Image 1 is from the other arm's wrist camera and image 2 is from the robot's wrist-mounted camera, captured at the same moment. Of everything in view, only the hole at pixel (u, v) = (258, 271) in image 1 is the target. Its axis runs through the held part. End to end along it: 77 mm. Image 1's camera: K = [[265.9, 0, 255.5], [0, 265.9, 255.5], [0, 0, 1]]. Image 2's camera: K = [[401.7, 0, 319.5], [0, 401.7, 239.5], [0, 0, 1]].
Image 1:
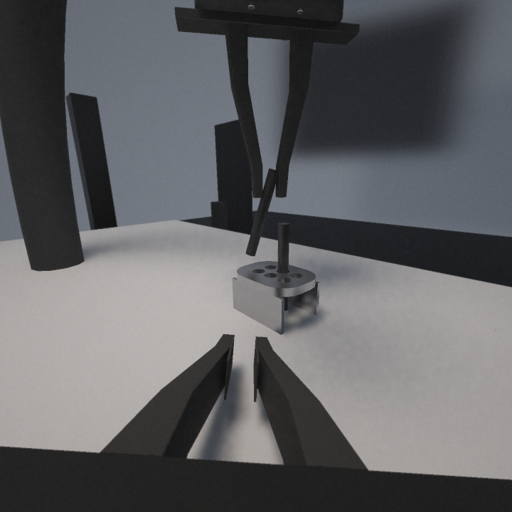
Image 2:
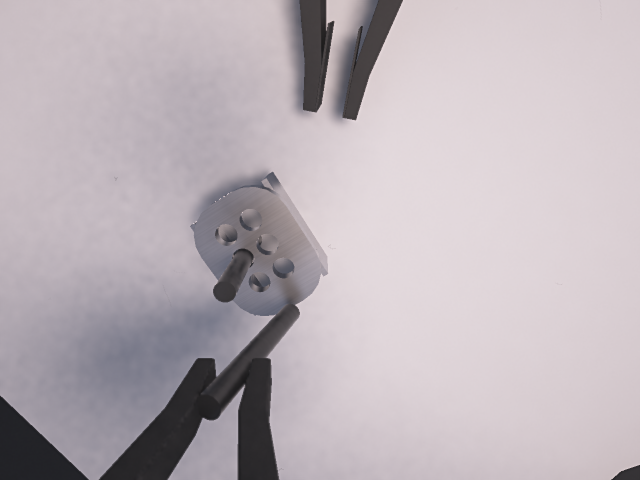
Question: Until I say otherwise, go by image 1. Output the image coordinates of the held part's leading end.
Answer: [250, 254]
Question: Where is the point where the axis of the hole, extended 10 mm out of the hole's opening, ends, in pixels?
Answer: [258, 260]
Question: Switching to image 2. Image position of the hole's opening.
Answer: [283, 268]
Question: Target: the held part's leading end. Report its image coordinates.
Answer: [291, 312]
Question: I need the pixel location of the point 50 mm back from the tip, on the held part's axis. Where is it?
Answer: [245, 363]
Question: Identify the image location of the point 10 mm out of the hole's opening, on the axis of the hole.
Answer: [281, 275]
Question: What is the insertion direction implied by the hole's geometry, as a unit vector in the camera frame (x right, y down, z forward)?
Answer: [0.00, -0.28, 0.96]
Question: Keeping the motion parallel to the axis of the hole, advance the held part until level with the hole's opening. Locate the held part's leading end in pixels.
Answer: [292, 304]
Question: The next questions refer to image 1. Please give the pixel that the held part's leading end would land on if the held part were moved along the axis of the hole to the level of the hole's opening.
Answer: [250, 264]
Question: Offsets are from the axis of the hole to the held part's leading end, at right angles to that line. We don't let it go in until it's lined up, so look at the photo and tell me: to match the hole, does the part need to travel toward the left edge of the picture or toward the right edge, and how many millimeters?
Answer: Toward the right edge, 7.4 mm
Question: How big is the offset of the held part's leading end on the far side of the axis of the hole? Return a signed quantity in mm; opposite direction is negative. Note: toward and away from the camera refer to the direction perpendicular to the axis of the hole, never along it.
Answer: 18.8
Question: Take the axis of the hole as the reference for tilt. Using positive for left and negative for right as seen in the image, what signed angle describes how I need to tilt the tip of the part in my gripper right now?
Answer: -16°
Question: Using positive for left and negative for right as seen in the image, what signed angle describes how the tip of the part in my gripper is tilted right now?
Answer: 16°
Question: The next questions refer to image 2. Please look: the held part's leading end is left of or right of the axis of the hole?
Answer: right
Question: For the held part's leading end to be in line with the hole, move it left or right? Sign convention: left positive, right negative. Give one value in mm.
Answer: 8.0
